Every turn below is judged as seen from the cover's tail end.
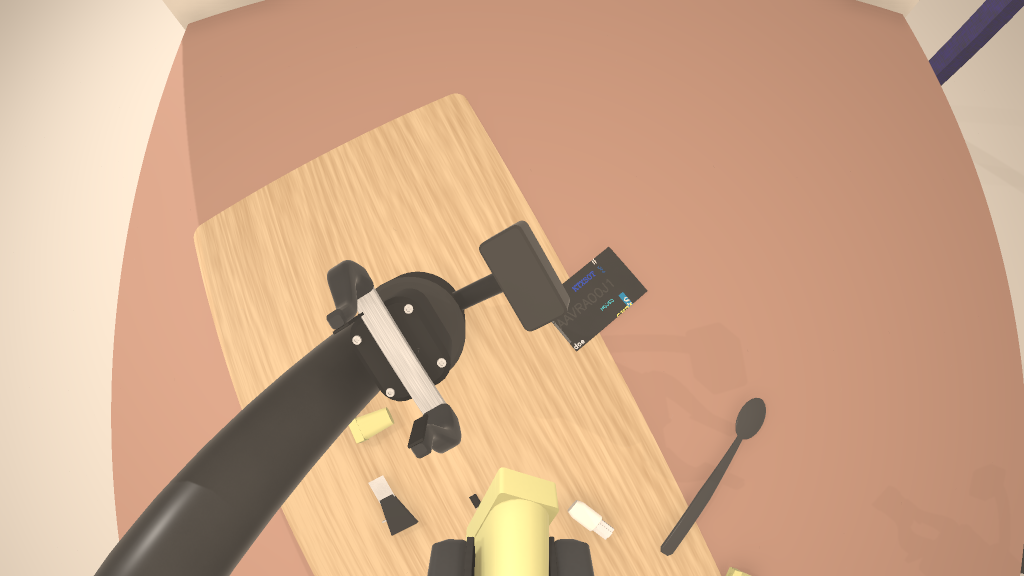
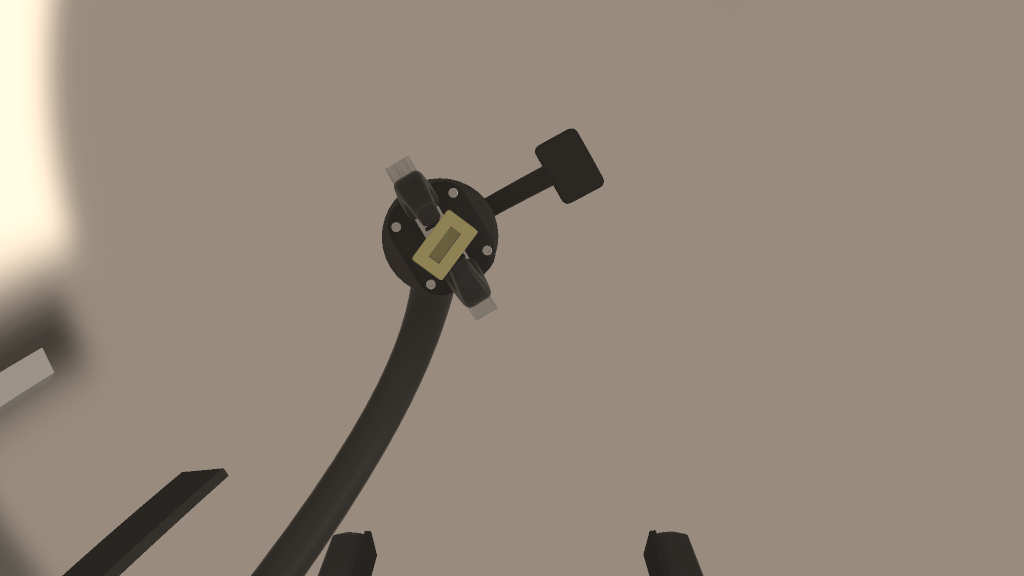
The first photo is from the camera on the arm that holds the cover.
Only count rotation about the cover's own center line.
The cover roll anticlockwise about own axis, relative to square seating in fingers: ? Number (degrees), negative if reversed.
-22
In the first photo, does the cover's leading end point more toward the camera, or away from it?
Away
